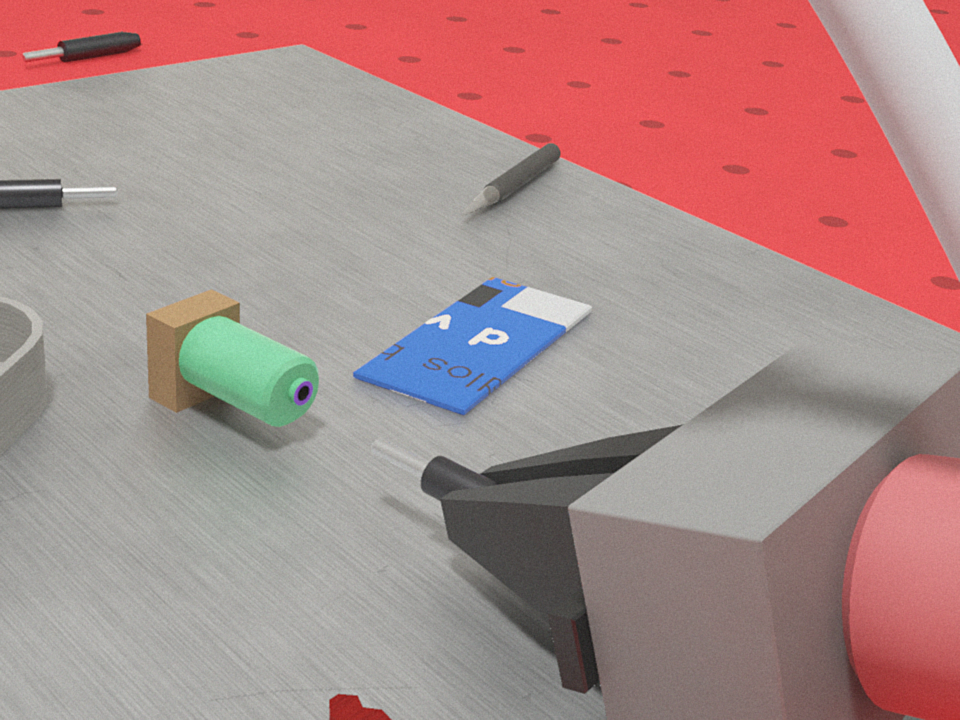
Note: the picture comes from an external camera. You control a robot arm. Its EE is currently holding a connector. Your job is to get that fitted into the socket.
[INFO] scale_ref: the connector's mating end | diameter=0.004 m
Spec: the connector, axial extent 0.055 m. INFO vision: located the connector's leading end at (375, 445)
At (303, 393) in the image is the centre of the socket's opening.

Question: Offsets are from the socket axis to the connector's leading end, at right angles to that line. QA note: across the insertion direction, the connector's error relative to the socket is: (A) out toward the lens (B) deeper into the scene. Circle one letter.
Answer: A
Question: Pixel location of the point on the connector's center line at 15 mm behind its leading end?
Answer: (424, 469)
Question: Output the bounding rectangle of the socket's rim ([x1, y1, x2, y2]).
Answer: [297, 385, 309, 401]
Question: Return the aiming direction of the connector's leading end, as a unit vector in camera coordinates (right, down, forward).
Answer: [-0.77, -0.34, 0.55]
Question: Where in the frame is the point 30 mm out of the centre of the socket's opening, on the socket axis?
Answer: (393, 438)
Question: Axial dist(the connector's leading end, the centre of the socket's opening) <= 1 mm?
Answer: no
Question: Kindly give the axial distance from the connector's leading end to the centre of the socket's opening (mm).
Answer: 31
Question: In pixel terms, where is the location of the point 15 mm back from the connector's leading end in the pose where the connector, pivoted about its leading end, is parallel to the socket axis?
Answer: (424, 469)
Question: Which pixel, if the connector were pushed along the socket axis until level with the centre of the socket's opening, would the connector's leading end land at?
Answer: (282, 397)
